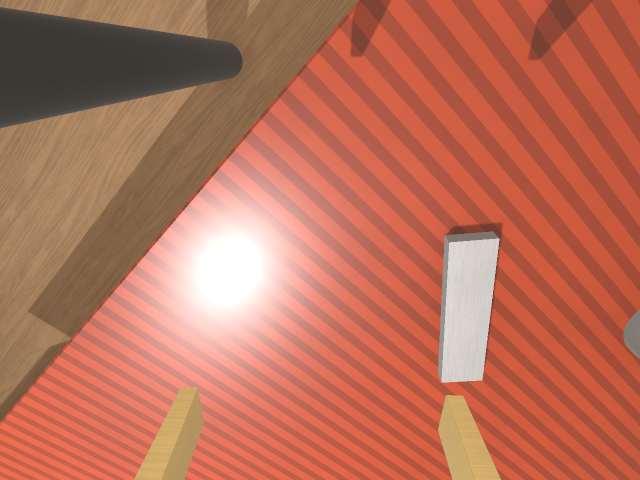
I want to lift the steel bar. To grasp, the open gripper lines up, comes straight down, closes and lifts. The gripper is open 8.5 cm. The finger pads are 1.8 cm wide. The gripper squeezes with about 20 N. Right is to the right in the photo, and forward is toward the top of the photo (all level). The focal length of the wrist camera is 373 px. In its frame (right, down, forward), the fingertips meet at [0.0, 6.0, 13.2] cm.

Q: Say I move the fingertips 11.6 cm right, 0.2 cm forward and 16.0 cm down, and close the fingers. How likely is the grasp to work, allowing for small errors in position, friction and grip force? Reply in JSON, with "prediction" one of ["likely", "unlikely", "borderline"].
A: {"prediction": "unlikely"}

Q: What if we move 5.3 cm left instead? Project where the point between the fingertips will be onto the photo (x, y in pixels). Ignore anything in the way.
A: [173, 406]

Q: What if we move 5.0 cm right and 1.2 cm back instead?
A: [457, 436]

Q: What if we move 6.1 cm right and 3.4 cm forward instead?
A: [519, 337]

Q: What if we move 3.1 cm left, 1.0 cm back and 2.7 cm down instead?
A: [249, 372]

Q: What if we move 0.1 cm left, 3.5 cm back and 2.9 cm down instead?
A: [321, 408]

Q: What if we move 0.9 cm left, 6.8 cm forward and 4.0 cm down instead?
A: [298, 190]

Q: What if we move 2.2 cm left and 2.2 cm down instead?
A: [267, 362]
